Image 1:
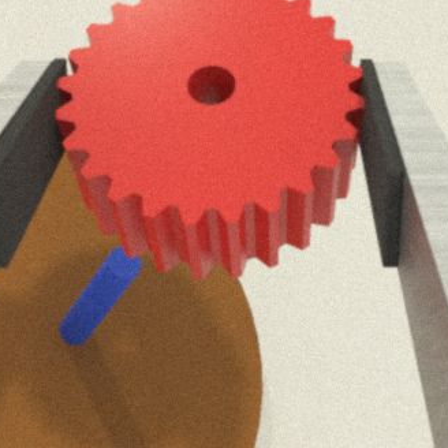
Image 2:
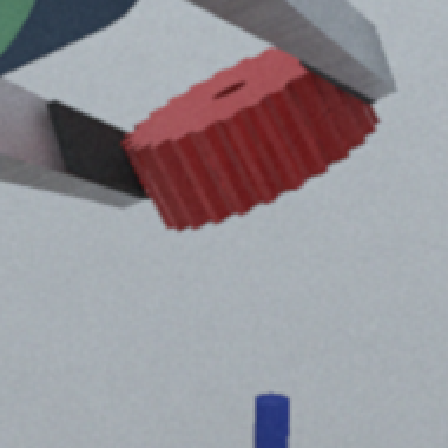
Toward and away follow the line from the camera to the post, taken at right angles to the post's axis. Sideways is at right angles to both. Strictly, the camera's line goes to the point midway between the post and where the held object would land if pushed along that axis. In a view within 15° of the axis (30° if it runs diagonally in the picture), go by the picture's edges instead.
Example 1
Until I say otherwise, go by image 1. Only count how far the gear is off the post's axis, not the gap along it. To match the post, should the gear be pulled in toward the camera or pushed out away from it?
Pushed out
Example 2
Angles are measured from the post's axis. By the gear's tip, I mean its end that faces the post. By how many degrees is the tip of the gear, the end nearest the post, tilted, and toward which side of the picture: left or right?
21° to the right
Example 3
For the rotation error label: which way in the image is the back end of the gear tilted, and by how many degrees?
Left, 21°
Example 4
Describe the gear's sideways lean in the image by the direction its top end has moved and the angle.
Left, 21°
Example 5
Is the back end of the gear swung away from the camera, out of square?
No
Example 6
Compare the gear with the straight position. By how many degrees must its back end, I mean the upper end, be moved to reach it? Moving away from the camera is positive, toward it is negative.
+17°
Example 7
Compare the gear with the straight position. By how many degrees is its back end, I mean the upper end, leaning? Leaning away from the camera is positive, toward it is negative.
-17°
